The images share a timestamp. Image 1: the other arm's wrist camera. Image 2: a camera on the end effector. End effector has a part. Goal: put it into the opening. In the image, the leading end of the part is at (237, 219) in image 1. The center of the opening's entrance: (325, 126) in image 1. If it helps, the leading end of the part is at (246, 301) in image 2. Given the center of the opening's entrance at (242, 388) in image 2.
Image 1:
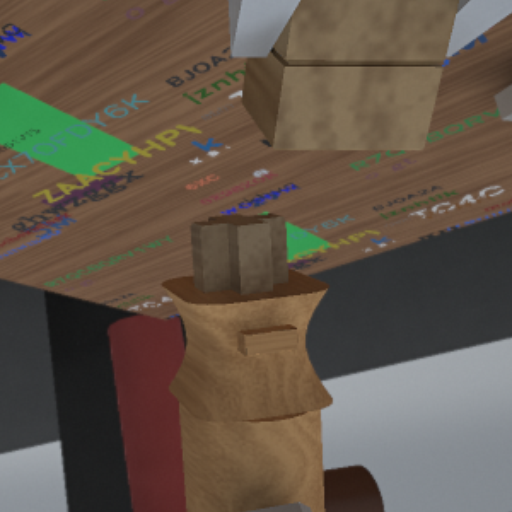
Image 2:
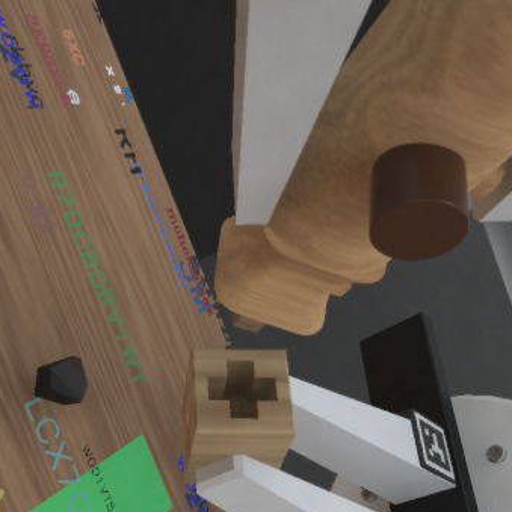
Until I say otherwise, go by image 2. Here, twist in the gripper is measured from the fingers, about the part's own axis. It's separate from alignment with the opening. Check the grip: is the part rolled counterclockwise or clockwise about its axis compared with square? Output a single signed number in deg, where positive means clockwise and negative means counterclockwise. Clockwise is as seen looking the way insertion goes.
11
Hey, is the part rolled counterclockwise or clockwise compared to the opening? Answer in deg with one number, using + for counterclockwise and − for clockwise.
-8
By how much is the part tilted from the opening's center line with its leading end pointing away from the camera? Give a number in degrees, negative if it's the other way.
1
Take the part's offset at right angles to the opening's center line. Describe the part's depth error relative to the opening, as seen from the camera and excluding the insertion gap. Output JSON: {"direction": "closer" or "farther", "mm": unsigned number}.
{"direction": "farther", "mm": 9}
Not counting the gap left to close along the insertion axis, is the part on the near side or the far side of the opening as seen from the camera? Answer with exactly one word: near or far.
far
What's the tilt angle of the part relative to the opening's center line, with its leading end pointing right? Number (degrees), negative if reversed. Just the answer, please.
-19
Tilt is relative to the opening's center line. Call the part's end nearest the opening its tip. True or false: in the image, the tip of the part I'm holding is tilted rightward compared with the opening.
False
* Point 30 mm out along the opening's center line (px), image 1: (290, 322)
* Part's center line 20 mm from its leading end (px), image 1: (245, 358)
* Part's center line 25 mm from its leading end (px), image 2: (326, 216)
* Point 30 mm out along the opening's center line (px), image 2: (272, 286)
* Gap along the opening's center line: 14 mm
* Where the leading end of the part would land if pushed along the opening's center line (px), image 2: (235, 345)
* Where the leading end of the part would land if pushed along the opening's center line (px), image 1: (249, 125)
